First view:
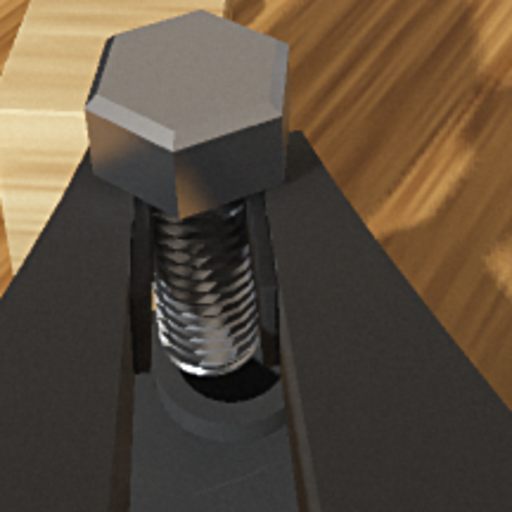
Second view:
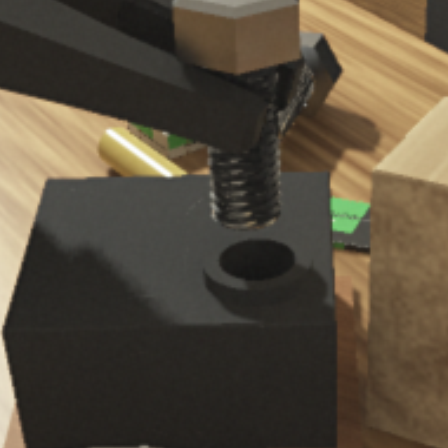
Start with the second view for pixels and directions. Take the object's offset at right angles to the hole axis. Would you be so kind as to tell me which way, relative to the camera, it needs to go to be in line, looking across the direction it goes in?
Toward the camera

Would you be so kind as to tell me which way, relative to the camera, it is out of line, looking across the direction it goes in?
Away from the camera

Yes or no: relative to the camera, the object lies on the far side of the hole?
Yes

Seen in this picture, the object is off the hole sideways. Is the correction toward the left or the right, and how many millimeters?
Toward the right, 1.9 mm
